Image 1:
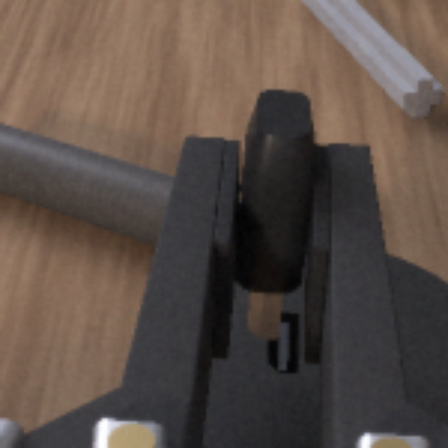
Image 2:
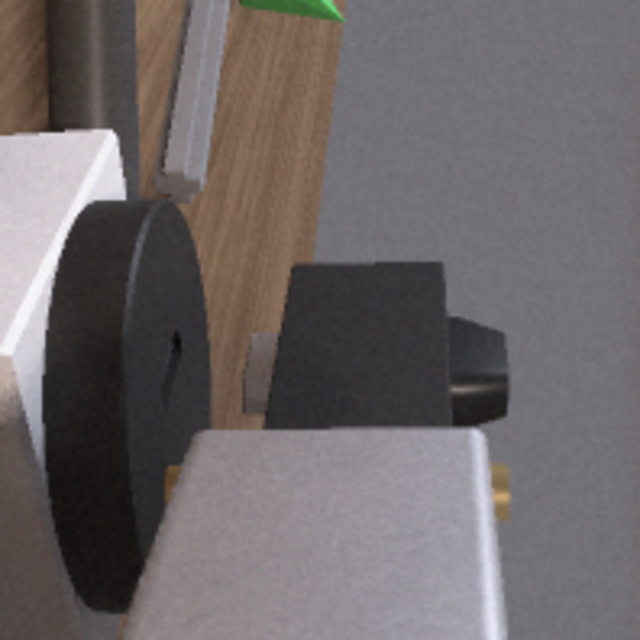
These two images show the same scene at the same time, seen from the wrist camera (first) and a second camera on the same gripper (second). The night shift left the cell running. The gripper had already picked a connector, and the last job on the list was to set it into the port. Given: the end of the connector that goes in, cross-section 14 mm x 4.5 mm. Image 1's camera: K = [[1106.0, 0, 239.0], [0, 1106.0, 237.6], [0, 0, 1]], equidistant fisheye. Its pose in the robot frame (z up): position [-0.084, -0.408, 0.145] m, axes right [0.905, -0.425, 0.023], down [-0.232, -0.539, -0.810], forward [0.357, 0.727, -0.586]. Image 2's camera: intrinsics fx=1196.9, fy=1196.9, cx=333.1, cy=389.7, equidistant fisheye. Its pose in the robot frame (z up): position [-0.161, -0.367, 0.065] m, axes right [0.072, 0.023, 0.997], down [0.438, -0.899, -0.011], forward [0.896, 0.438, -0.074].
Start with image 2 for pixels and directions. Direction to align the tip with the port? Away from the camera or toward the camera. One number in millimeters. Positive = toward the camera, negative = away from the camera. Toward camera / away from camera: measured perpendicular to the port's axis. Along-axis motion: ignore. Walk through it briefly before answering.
Image 2: tip at [248, 368], port at [171, 365]
Image 1: tip at [263, 308], port at [283, 342]
Let g be the gap along the axis, d the offset away from image 2's camera, and s the offset downward in image 2
s ≈ 0.6 mm
In image 2 it looks 9.8 mm out along the axis: 0.98 g + 0.21 d = 9.8
In image 1 it looks -3.2 mm across the axis (right is positive): 0.55 d + 0.83 s = -3.2
Solving: g = 11.4 mm, d = -6.7 mm
=> -6.7

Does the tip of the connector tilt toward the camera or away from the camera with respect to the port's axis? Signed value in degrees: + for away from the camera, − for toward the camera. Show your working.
If it were straight, the connector would be seen about 82° from end-on
It's seen about 83° from end-on
Its tail end leans 83 - 82 = 1° away from the camera, so its tip points toward the camera
=> -1
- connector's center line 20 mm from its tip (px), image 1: [275, 194]
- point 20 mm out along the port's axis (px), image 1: [290, 238]
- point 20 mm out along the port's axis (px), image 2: [318, 363]
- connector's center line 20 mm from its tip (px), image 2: [404, 372]
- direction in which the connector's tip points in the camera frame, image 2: [-1.00, -0.02, 0.05]
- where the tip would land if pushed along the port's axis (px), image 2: [160, 369]
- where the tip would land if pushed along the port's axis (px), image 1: [261, 366]
